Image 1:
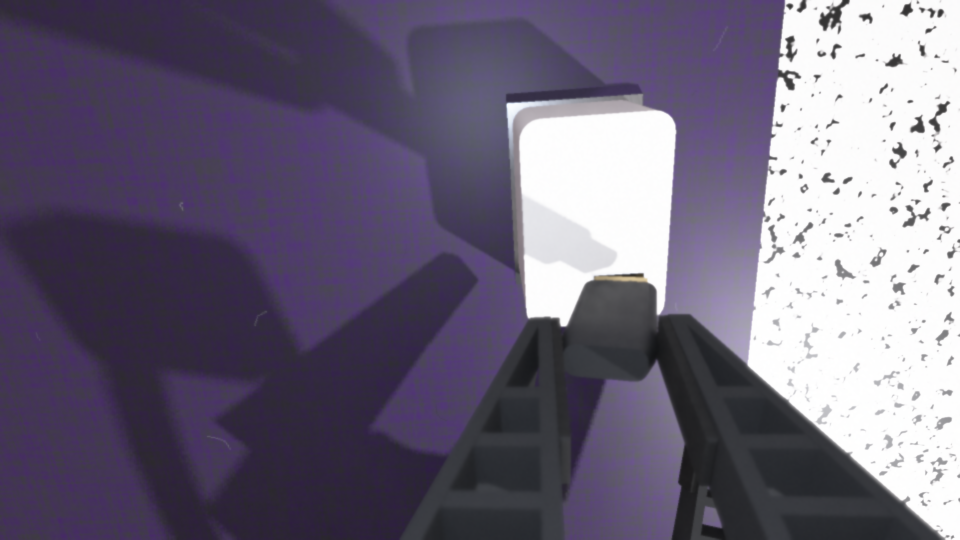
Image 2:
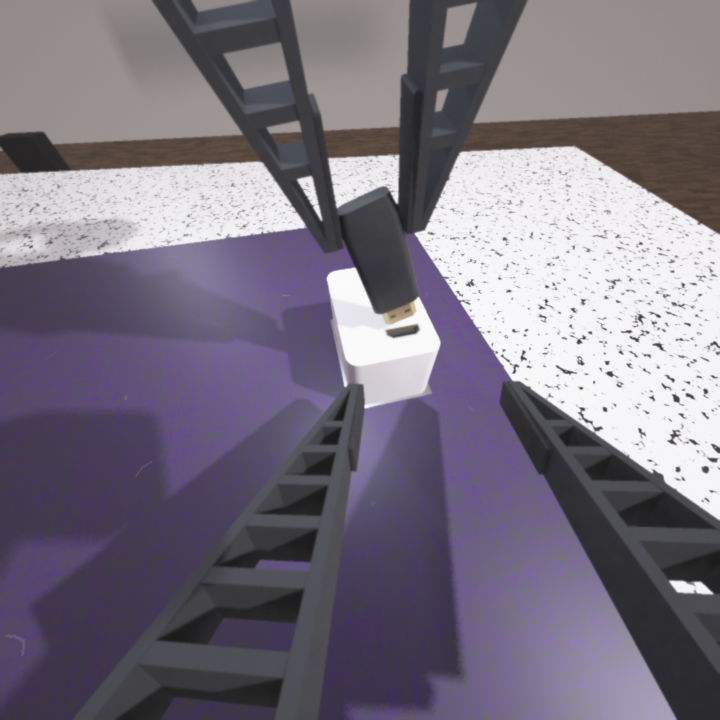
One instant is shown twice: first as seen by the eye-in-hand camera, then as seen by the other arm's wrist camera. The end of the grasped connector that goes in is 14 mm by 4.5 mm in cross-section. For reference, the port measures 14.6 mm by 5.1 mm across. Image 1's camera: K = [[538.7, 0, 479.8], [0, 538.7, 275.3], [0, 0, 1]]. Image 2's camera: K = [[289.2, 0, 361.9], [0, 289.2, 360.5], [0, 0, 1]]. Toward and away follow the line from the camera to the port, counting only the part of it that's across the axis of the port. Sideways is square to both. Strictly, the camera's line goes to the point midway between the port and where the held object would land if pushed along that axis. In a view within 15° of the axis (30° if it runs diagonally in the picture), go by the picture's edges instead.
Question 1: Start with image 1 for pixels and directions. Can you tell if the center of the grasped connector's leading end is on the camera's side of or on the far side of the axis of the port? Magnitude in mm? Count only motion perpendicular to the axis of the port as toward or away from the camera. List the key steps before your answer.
Image 1: leading end at (621, 284), port at (618, 282)
Image 2: leading end at (401, 317), port at (403, 331)
Let g be the gap along the axis, d the offset away from image 1's camera, and s the offset to the right in image 1
s ≈ 0.3 mm
In image 1 it looks 0.9 mm out along the axis: 0.45 g + 0.89 d = 0.9
In image 2 it looks 5.7 mm out along the axis: 0.65 g - 0.45 d + 0.6 s = 5.7
Solving: g = 6.8 mm, d = -2.4 mm
Final answer: Camera's side, 2.4 mm
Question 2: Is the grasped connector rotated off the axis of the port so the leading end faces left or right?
Right
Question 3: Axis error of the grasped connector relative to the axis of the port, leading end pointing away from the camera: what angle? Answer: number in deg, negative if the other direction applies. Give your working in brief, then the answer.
Leading end at (621, 284)
30 mm back along its center line: (612, 324)
If it were straight, that would be at (653, 336)
The difference has a component of 26.7 px towards the camera
At about 3.88 px/mm, that's 26.7 / 3.88 = 6.9 mm
Its back end leans asin(6.9 / 30) = 13° that way, so its leading end points away from the camera
Final answer: +13
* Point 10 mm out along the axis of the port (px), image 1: (627, 296)
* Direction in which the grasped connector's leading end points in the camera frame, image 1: [0.30, -0.29, 0.91]
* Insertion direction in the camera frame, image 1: [0.00, -0.38, 0.93]
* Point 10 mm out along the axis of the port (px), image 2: (405, 315)
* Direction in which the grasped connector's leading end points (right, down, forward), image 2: [0.33, 0.56, 0.76]
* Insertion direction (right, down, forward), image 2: [0.02, 0.57, 0.82]
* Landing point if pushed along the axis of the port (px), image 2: (399, 328)
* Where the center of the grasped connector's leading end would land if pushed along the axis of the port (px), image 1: (615, 274)
